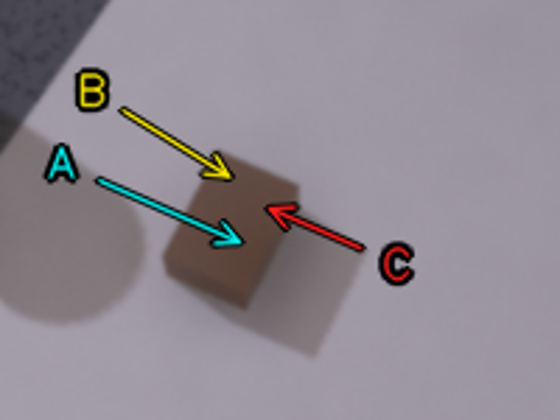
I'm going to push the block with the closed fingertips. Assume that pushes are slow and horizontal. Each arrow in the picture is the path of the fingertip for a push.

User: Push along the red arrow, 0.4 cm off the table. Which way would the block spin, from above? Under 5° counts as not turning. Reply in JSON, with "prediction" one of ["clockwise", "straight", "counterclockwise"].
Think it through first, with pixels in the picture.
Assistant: The push goes from (361, 248) to (269, 208).
In the picture, it goes mostly left.
The center of mass is at (232, 230). Projected to the push's height, it's at (232, 236).
The push's line passes above the center of mass.
Pushing left, above the center of mass, turns it counterclockwise.
Answer: {"prediction": "counterclockwise"}
